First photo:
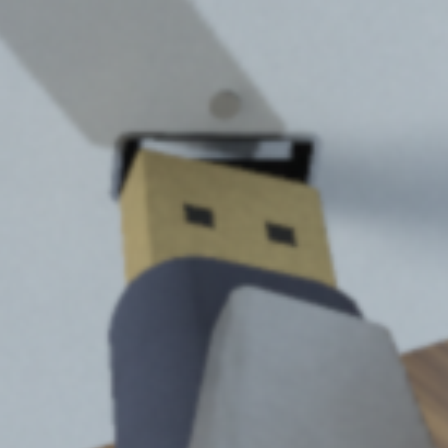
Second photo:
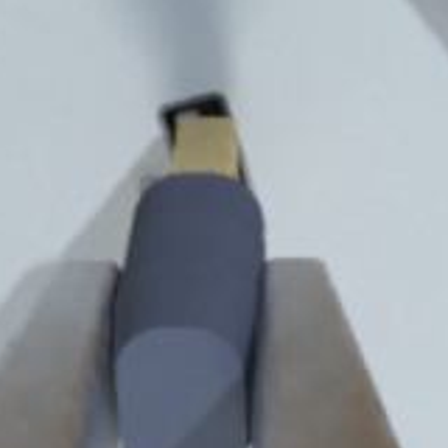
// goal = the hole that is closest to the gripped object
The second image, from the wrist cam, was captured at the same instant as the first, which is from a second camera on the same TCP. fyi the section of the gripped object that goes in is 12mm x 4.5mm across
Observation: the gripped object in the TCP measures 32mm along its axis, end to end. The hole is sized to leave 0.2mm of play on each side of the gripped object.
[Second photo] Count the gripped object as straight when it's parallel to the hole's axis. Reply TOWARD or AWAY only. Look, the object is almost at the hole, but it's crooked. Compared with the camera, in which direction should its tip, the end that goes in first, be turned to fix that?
AWAY
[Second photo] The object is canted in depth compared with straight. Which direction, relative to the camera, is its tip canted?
Toward the camera
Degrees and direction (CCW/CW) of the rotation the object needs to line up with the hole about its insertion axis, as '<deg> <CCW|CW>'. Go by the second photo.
15 CCW
